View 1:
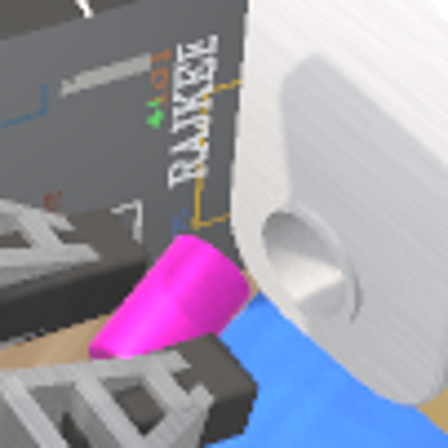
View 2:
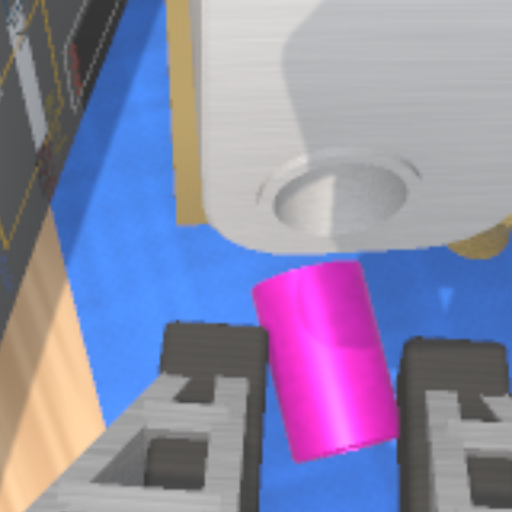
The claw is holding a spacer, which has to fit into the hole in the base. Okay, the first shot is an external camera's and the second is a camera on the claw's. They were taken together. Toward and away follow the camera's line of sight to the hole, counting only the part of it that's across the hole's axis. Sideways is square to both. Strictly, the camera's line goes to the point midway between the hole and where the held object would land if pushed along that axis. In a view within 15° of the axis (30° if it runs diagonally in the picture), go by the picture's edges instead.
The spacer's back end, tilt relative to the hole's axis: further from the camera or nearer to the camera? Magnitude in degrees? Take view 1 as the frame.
further, 9°
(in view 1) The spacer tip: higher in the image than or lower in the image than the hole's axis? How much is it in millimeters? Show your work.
Tip at (213, 266), hole at (303, 264)
Gap along the axis ≈ 10.8 mm
Pushed straight in, it lands at (276, 224)
Its miss has a component of 48.0 px toward the top of the picture
Scale that way ≈ 8.09 px/mm
Offset = 48.0 / 8.09 = 5.9 mm
Answer: higher, 5.9 mm
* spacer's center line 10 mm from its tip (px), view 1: (164, 327)
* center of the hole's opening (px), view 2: (340, 201)
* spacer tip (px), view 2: (306, 278)
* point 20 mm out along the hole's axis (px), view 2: (364, 368)
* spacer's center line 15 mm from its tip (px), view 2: (342, 420)
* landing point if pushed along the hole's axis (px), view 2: (295, 189)
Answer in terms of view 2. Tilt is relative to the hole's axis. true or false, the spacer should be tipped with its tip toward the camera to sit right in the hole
false
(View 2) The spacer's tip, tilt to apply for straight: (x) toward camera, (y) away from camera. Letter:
y
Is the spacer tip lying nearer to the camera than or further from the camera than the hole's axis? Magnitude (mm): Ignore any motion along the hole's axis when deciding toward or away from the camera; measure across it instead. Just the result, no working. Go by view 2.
nearer, 3.7 mm
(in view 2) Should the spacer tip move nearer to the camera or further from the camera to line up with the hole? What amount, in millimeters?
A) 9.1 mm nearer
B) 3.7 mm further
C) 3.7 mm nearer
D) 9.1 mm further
B
